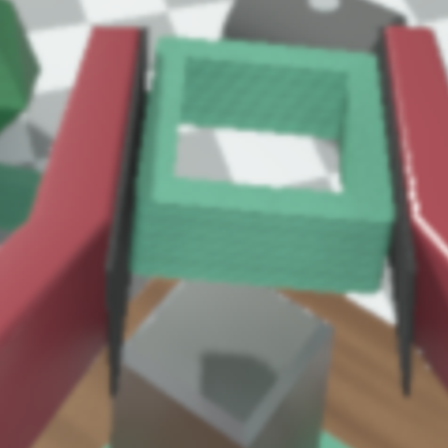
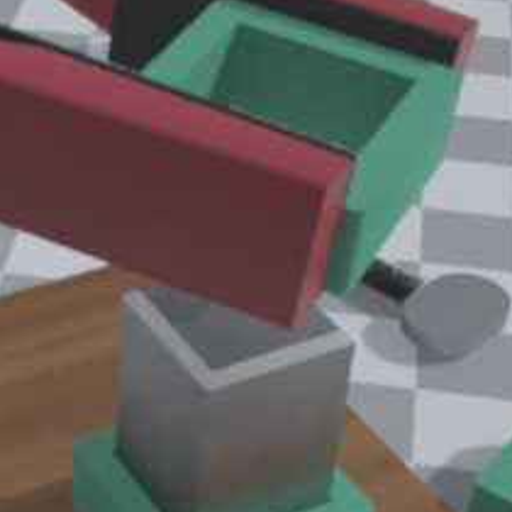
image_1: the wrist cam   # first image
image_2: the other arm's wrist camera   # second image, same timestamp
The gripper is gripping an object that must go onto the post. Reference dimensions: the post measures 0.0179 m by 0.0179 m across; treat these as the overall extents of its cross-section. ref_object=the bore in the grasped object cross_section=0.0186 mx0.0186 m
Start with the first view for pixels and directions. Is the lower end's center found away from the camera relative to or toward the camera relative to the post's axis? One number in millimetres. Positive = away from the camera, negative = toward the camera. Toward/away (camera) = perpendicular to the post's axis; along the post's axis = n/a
3.1

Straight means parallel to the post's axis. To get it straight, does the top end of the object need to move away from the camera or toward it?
Toward

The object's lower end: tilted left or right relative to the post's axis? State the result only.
left

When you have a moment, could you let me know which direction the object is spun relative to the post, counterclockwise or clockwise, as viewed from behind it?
Counterclockwise

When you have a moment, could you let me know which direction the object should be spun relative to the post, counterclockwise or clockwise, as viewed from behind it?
Clockwise

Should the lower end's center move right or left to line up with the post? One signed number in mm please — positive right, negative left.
-1.9
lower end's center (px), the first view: [256, 192]
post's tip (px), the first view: [227, 333]
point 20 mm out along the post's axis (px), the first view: [238, 197]
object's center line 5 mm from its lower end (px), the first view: [261, 155]
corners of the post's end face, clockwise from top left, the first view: [211, 253], [321, 321], [244, 424], [129, 345]
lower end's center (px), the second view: [272, 181]
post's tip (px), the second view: [237, 309]
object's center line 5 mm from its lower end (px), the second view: [279, 137]
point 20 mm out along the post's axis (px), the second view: [255, 142]
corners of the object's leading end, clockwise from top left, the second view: [211, 79], [446, 158], [344, 301], [88, 205]
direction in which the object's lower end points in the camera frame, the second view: [-0.04, 0.71, 0.71]
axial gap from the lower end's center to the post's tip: 17.8 mm
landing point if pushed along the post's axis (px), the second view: [255, 328]
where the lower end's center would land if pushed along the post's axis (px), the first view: [245, 311]

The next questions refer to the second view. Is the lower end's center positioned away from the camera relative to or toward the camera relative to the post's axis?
toward

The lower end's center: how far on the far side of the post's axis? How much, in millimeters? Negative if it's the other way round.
-3.0
